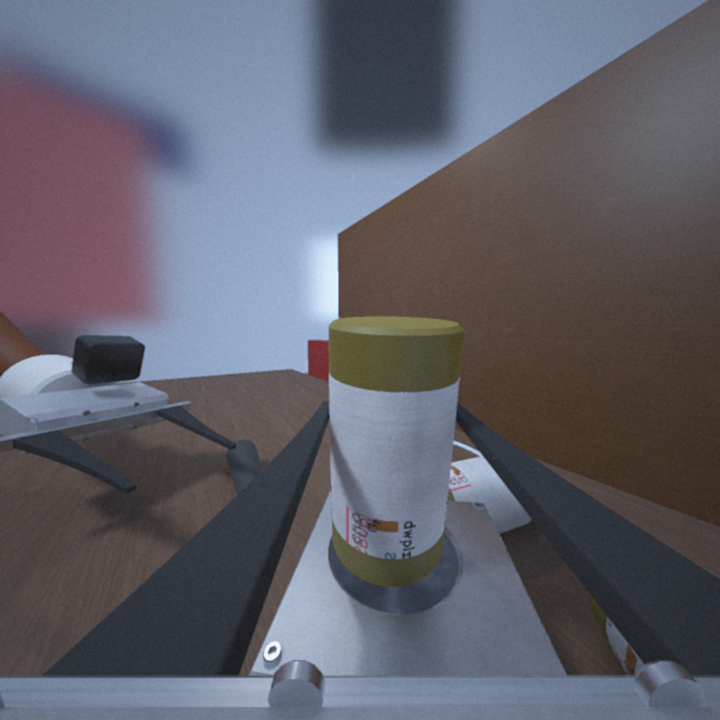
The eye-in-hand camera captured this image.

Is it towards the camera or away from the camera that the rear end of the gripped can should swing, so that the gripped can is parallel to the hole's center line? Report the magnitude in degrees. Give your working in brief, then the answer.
If it were straight, the gripped can would be seen about 51° from end-on
It's seen about 44° from end-on
Its rear end leans 51 - 44 = 7° towards the camera, so its leading end points away from the camera
=> Away, 7°
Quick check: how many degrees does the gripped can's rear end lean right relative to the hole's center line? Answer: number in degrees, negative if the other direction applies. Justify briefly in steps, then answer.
Leading end at [386, 532]
50 mm back along its center line: [390, 444]
If it were straight, that would be at [387, 437]
The difference has a component of 2.7 px right
At about 2.08 px/mm, that's 2.7 / 2.08 = 1.3 mm
Its rear end leans asin(1.3 / 50) = 1° that way, so its leading end points left
=> 1
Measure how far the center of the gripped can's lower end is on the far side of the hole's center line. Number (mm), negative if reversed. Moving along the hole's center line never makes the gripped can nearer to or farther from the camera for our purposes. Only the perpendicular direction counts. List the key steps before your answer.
Leading end at [386, 532], hole at [393, 545]
Gap along the axis ≈ 3.4 mm
Pushed straight in, it lands at [386, 538]
Its miss has a component of 7.0 px away from the camera
Scale that way ≈ 1.56 px/mm
Offset = 7.0 / 1.56 = 4.5 mm
=> 4.5
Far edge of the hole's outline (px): [393, 505]
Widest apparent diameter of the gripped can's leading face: 104 px
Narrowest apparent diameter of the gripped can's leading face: 89 px
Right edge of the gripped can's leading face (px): [438, 536]
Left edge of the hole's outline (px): [333, 541]
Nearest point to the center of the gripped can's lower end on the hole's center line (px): [394, 539]
